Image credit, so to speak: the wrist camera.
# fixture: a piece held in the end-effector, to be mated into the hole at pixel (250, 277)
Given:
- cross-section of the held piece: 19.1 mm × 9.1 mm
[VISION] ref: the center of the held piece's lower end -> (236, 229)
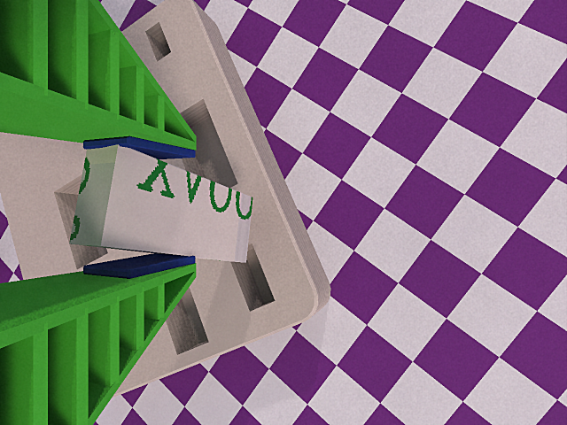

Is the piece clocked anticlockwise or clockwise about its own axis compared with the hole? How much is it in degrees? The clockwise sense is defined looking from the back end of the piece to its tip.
clockwise, 26.2 deg

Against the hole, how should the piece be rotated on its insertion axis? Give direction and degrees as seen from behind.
Anticlockwise 26.2°

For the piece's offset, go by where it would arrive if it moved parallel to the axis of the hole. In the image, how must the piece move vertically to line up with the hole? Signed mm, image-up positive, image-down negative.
-15.1 mm

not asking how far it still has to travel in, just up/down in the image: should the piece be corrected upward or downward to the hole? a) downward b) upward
a

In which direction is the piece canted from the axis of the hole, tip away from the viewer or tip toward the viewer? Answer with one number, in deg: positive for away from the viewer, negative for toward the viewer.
-7.5

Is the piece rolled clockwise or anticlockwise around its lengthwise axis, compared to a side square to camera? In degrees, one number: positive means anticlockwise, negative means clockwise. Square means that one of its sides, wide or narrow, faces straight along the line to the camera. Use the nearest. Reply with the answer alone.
10.0

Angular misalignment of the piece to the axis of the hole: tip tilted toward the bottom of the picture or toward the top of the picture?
down

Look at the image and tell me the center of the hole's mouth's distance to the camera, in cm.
12.3 cm

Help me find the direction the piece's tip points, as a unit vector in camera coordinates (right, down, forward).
[0.46, 0.20, 0.87]

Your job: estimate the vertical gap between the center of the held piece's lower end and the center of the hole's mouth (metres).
0.0100 m

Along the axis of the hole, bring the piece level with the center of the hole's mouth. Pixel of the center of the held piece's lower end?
(250, 229)

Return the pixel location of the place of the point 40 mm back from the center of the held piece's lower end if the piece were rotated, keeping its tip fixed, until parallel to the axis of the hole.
(145, 228)
